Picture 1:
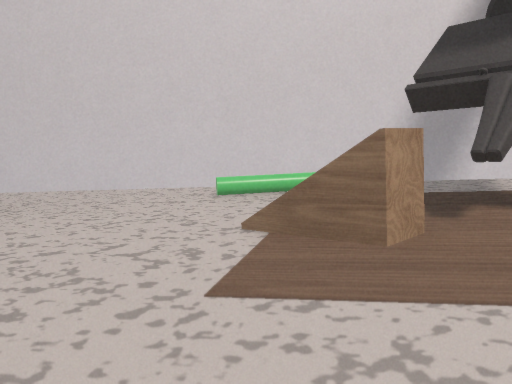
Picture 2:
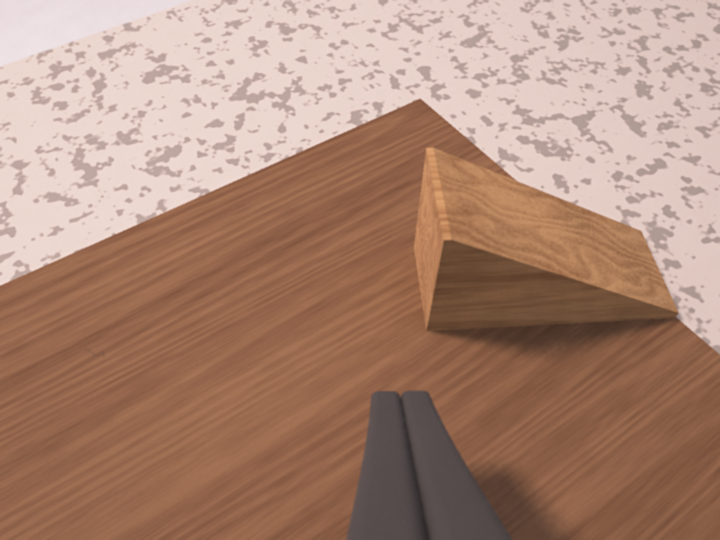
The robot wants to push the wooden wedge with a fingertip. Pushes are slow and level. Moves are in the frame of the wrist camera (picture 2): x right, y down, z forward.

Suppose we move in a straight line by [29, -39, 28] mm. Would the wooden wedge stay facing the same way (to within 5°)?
No

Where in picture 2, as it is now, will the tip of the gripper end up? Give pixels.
[495, 239]

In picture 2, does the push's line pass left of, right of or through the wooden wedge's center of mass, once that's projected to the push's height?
Left of it

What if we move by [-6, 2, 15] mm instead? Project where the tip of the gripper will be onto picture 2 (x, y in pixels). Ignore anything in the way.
[371, 399]

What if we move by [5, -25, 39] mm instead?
[408, 290]

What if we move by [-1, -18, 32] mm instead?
[390, 315]

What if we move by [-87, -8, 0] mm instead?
[19, 369]
